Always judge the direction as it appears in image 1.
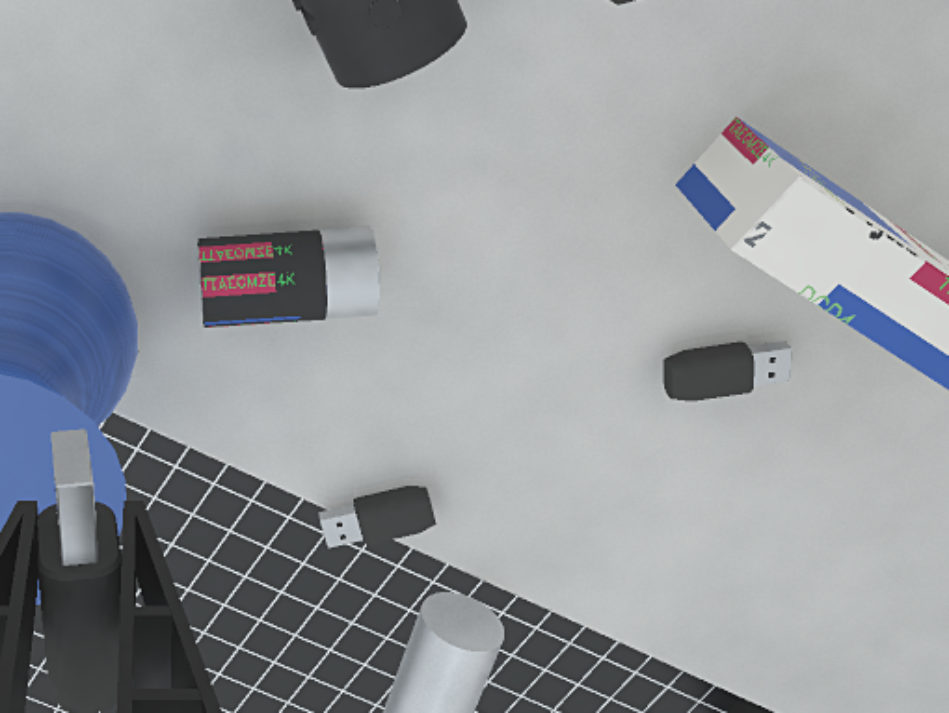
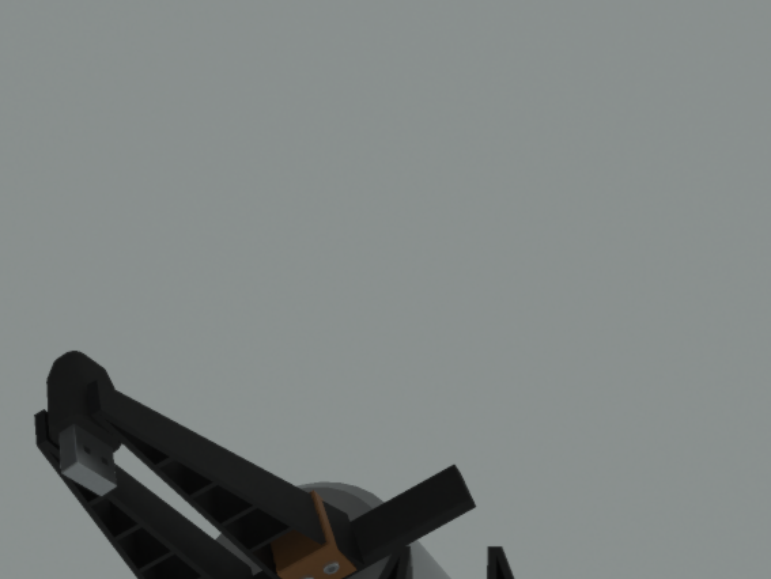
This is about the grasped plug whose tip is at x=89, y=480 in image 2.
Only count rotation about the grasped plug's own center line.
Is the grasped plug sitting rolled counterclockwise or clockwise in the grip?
Counterclockwise

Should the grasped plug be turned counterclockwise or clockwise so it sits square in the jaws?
Clockwise
